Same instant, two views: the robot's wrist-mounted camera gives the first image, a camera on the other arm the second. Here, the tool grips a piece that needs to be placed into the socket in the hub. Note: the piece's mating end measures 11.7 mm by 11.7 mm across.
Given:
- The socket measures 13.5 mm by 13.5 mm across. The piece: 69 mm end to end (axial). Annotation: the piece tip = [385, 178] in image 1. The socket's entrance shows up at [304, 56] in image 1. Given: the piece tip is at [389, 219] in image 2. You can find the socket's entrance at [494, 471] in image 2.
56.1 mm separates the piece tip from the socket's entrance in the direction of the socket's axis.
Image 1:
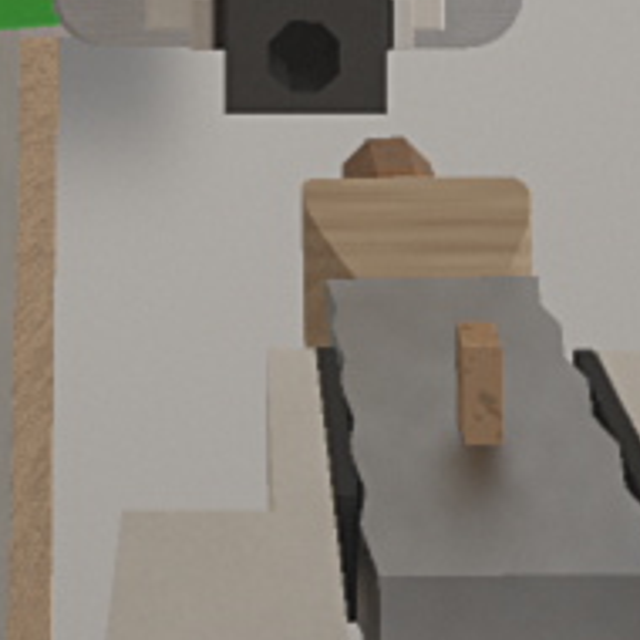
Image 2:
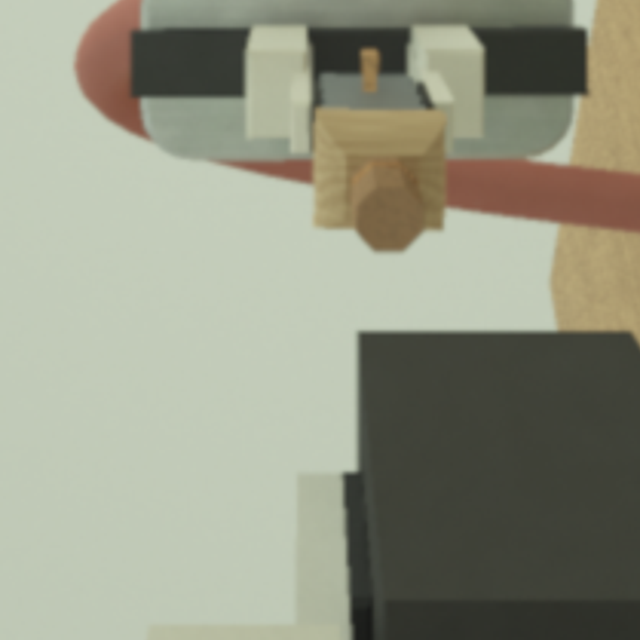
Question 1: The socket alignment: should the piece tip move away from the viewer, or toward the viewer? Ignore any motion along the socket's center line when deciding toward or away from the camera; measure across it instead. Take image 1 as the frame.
Away
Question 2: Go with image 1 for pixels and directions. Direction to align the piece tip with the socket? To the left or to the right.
Left
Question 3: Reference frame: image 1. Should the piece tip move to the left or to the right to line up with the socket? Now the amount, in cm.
Left, 0.8 cm
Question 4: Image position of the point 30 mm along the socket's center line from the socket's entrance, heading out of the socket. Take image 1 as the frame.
[317, 130]
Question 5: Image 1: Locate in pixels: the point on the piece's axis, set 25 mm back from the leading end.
[417, 289]
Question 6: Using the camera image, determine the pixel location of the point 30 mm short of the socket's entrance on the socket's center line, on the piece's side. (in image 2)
[455, 332]
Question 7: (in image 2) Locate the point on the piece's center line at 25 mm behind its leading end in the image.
[379, 167]
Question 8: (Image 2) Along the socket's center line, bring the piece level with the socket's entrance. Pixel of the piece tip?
[430, 422]
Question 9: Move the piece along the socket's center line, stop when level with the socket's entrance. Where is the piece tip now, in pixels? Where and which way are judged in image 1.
[343, 27]
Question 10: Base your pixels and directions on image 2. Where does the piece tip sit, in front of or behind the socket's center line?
In front
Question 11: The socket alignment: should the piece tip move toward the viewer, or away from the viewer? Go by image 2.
Away
